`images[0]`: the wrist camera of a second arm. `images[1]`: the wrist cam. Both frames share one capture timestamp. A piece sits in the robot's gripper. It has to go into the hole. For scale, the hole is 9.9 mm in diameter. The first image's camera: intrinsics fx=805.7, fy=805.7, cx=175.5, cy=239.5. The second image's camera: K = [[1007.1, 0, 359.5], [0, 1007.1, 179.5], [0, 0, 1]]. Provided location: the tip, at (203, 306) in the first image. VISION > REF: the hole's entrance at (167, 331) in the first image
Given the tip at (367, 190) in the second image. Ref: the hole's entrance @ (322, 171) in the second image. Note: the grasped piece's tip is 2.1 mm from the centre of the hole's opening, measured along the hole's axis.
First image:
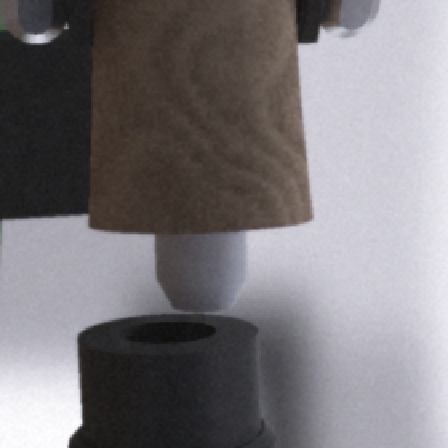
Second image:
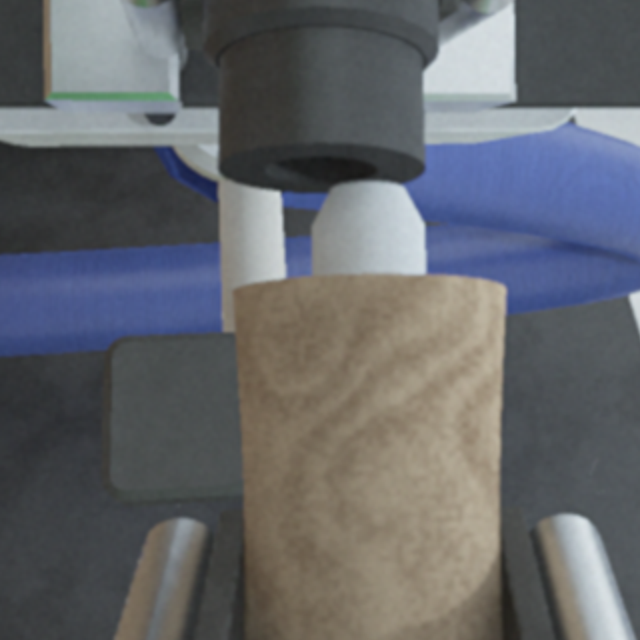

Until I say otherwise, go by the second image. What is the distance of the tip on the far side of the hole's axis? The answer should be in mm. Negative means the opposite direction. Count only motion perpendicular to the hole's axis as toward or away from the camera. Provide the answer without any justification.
-1.4
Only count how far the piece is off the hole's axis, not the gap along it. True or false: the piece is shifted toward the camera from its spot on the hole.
True
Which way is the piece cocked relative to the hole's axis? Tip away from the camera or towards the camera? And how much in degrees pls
0°
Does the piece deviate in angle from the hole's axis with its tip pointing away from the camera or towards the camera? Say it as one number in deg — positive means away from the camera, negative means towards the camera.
0
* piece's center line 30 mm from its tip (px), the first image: (192, 6)
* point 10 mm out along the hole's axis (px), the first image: (163, 233)
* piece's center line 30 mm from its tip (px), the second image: (372, 562)
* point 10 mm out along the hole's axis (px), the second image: (322, 284)
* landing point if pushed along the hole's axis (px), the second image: (367, 166)
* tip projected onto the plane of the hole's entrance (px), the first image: (203, 326)
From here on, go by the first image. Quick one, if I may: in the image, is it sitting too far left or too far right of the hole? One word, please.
right
